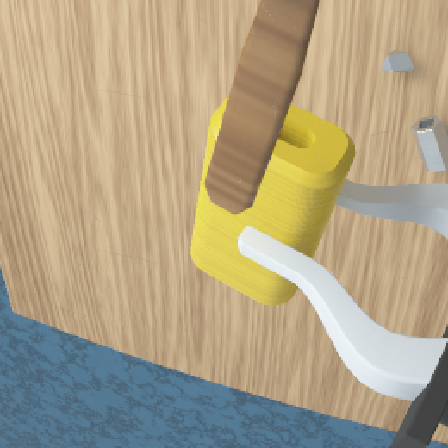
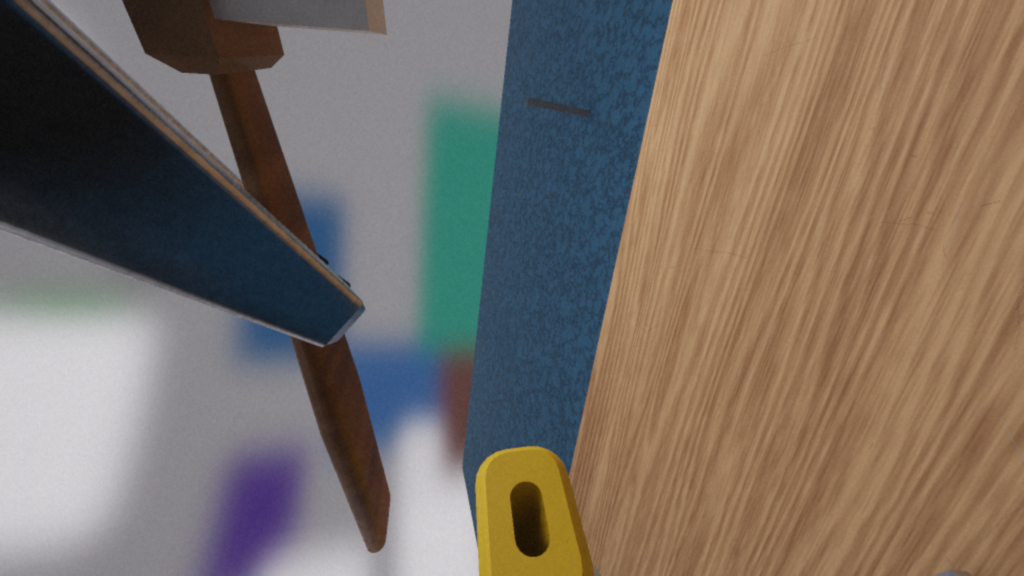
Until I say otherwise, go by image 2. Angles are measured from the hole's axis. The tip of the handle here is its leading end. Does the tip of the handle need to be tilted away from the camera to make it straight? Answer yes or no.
no
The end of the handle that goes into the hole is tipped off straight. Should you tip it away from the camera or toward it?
toward
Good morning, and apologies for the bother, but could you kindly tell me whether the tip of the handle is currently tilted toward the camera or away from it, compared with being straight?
Away
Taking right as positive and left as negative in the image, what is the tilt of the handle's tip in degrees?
-4°
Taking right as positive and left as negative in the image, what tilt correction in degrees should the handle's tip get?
4°
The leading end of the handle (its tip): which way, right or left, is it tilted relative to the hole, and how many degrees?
Left, 4°
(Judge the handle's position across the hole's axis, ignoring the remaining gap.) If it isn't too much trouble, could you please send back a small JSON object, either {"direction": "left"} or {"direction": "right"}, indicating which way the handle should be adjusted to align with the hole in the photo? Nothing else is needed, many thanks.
{"direction": "right"}
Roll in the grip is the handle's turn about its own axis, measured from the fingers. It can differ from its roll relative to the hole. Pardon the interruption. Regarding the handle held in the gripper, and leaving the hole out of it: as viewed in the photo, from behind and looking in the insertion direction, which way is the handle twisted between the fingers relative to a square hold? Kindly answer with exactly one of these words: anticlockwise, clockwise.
clockwise
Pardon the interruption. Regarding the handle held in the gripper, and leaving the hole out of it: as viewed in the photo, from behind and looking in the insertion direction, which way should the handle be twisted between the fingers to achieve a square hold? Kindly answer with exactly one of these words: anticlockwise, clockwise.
anticlockwise
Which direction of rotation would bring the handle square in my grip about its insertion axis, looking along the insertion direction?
Counterclockwise
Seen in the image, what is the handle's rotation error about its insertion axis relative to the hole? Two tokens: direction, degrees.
anticlockwise 2
